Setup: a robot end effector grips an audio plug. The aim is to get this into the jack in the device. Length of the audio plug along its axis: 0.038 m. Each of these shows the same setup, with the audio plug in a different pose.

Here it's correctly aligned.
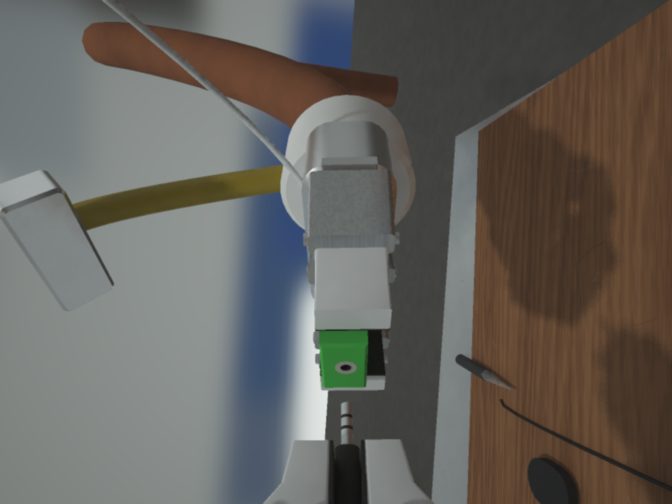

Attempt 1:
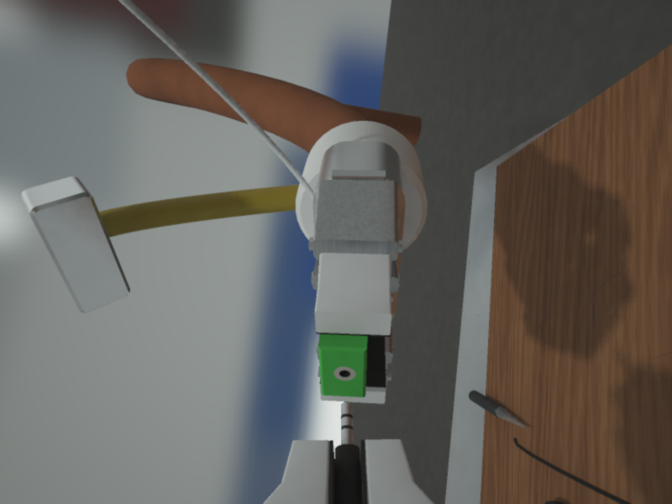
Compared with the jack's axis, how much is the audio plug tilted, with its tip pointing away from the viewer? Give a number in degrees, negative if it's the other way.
-5
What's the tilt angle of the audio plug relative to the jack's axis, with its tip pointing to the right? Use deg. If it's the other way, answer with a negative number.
-4
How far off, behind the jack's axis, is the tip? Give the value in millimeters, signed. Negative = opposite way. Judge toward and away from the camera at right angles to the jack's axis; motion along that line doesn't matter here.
-0.2
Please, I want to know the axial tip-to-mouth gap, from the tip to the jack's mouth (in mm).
11.2 mm

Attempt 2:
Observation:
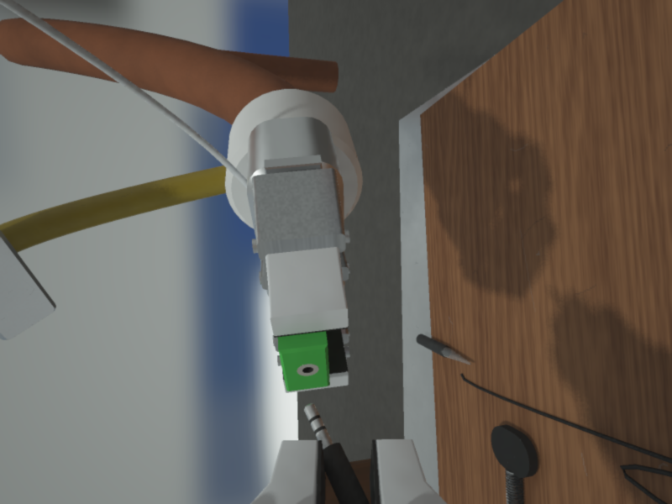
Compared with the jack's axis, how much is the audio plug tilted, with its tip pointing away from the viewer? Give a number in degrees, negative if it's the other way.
-5
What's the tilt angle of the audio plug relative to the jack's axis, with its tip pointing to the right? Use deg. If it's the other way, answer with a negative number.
-19
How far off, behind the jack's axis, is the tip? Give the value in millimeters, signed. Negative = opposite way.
-2.9
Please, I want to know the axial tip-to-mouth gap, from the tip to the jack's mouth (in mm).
13.9 mm

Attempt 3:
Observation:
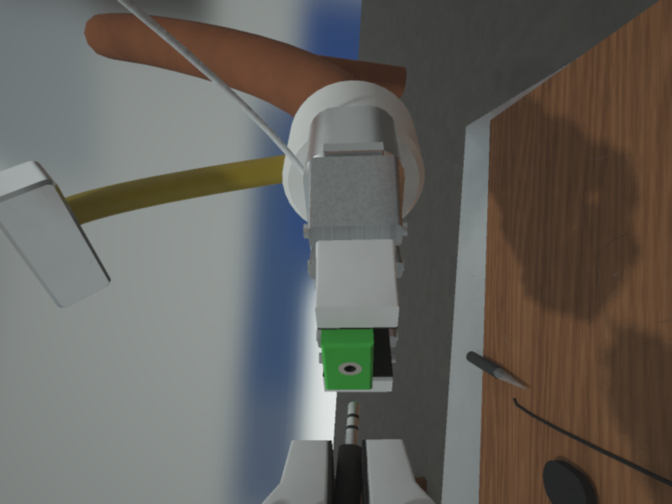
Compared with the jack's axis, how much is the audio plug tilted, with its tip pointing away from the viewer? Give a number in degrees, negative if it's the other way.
0
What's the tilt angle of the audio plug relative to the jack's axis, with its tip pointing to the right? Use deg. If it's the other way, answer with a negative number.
+5
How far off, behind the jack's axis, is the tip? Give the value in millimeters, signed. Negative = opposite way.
+7.9
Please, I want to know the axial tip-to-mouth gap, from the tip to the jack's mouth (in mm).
7.1 mm

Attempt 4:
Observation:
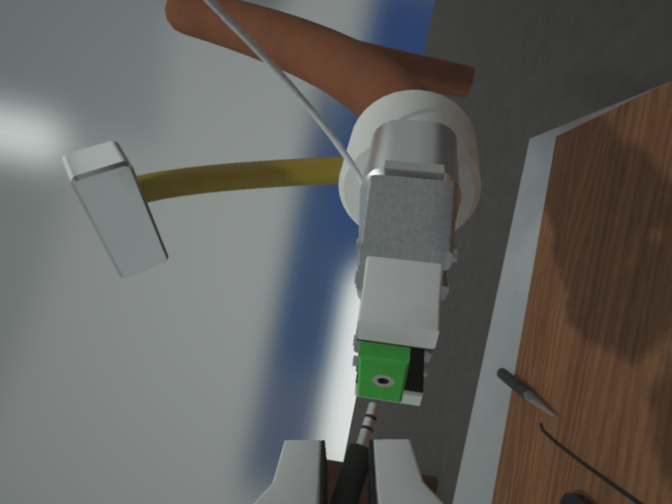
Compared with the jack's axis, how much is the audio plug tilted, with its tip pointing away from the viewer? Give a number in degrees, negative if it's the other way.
-2
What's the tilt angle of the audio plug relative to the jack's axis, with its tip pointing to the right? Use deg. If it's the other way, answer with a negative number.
+10
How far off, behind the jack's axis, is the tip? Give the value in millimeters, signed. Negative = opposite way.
-1.4
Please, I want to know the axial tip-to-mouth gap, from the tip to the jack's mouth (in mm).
8.9 mm
